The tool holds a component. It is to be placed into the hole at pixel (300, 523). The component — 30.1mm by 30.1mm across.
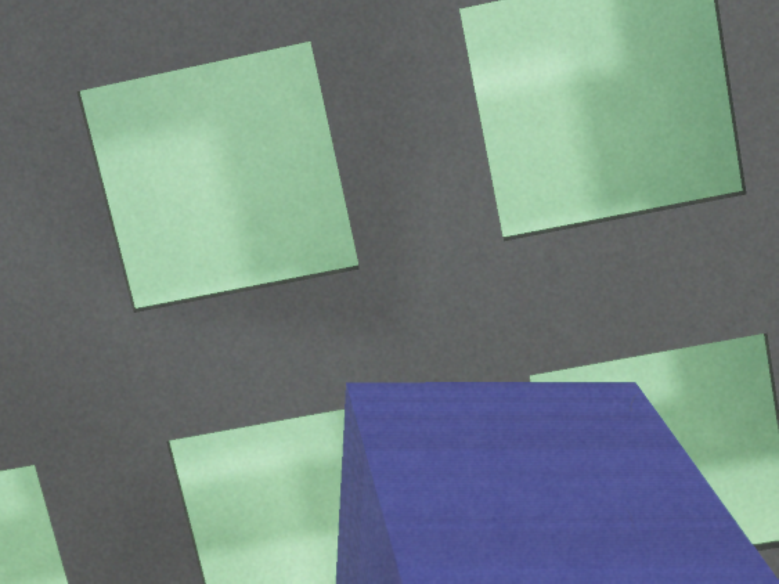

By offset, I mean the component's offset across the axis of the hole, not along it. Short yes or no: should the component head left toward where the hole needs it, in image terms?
Yes

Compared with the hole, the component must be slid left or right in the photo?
Left

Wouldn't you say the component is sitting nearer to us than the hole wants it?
Yes

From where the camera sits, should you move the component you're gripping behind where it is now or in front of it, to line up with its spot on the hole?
Behind

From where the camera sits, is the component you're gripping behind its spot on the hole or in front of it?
In front

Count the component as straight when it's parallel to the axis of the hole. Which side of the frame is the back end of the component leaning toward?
Right

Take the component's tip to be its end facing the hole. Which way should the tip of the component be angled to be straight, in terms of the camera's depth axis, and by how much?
Away from the camera, 5°

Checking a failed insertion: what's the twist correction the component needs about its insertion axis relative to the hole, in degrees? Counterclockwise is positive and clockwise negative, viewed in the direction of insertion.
14°
